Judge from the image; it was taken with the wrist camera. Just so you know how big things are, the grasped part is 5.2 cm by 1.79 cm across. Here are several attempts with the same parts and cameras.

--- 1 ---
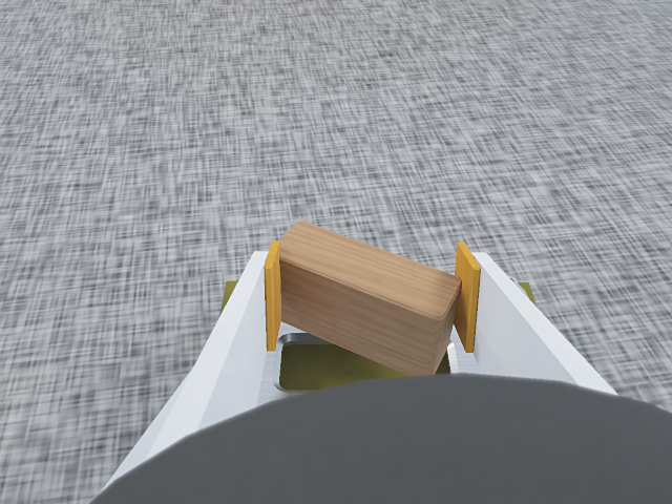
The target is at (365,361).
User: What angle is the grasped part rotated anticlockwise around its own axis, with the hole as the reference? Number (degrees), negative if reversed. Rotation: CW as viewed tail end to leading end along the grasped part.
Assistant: -27

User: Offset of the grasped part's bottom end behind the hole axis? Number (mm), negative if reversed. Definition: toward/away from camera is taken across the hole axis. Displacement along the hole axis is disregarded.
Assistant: 2.9
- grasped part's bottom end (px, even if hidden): (359,330)
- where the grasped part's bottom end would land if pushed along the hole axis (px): (358,353)

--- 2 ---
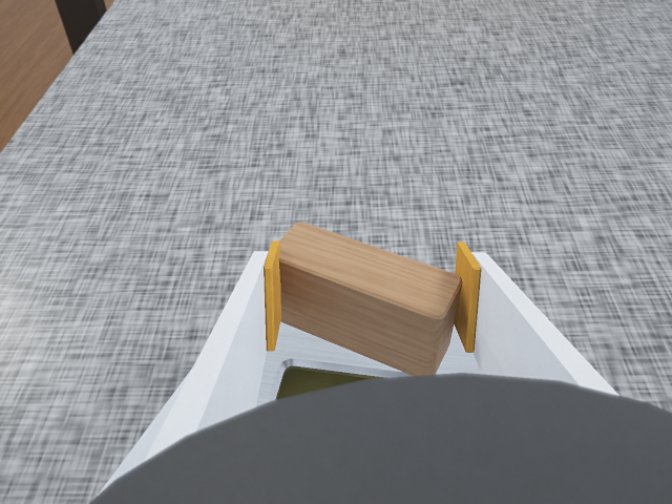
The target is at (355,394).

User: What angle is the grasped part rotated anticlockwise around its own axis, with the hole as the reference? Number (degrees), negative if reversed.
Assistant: -17

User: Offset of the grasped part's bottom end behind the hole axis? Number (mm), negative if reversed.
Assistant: 2.0
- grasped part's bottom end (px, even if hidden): (360,329)
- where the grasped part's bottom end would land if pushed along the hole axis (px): (361,389)

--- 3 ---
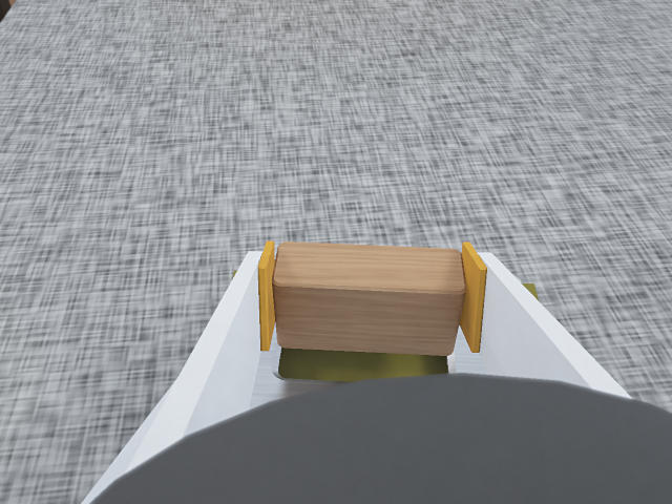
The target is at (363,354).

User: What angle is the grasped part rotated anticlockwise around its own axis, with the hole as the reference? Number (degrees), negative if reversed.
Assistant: 0

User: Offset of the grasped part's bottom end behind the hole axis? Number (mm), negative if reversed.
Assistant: 0.0
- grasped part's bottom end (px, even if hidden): (365,329)
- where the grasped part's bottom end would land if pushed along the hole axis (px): (363,354)

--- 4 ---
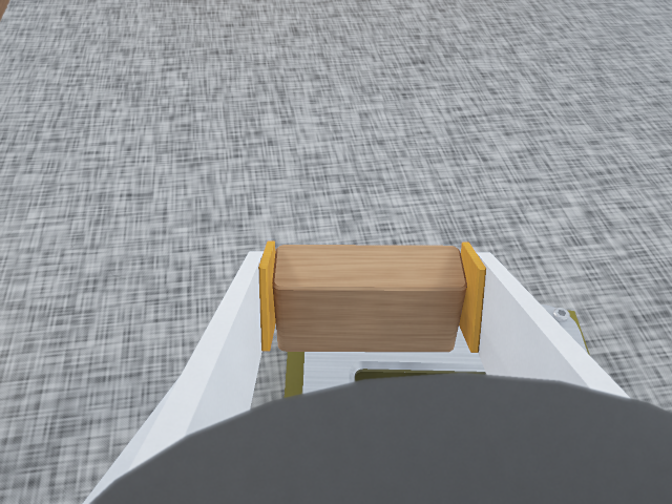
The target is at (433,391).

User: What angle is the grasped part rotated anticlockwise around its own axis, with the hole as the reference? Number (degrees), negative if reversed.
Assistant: 0
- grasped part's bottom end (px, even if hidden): (365,329)
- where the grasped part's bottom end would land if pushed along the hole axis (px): (358,385)
